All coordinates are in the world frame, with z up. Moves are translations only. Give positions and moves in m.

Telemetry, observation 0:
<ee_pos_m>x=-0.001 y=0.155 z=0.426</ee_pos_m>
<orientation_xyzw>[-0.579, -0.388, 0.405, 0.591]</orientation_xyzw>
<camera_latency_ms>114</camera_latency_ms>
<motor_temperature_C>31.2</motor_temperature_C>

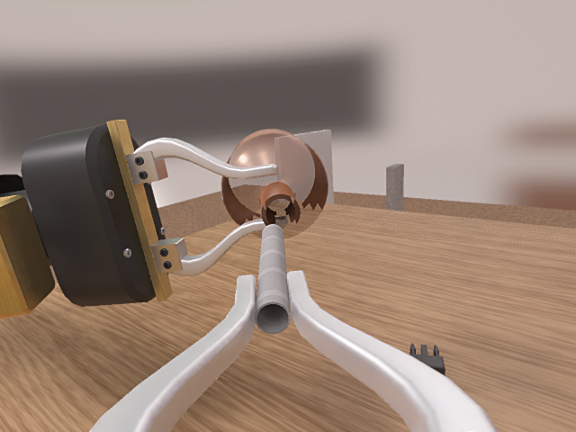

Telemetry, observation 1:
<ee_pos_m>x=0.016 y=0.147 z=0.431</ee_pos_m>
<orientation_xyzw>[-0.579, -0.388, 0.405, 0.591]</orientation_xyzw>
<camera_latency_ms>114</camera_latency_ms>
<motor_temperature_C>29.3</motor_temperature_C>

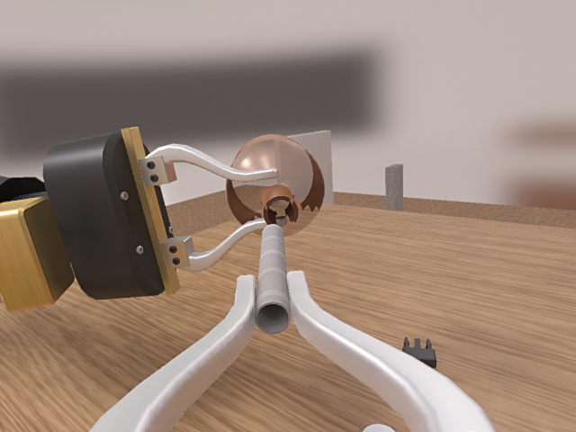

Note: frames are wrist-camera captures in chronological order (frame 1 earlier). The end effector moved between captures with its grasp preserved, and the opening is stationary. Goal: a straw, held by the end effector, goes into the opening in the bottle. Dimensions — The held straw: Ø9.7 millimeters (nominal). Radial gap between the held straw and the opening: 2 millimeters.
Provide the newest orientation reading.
[-0.579, -0.388, 0.405, 0.591]
